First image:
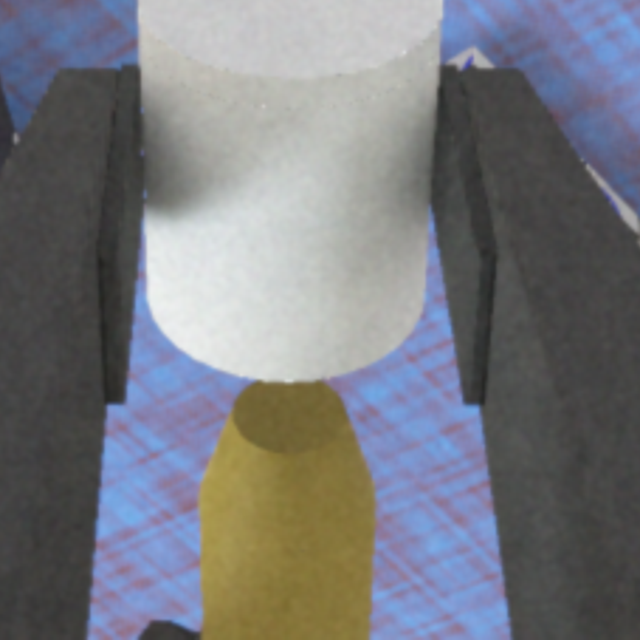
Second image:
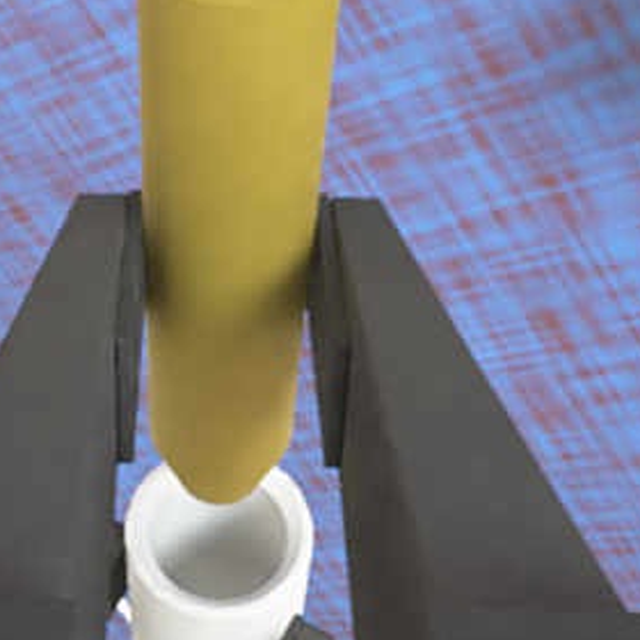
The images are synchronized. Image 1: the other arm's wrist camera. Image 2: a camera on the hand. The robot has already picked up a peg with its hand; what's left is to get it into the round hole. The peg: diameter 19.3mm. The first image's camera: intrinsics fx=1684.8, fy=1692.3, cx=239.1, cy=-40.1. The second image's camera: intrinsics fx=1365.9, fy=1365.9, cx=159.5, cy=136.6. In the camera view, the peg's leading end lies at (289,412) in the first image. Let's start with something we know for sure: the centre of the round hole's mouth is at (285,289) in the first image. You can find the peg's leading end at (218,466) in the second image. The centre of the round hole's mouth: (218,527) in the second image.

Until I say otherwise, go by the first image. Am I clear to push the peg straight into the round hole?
Yes. It's lined up and straight, so push it straight in.
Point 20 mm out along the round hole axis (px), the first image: (283,439)
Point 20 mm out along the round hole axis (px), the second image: (222,456)
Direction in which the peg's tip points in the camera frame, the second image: [0.01, 0.70, 0.72]
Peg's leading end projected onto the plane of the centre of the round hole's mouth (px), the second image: (216,524)
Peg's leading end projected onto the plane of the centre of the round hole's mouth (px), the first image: (291,287)
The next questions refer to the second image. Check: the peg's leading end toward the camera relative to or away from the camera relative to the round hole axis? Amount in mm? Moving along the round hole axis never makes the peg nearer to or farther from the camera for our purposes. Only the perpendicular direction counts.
Away, 0.4 mm
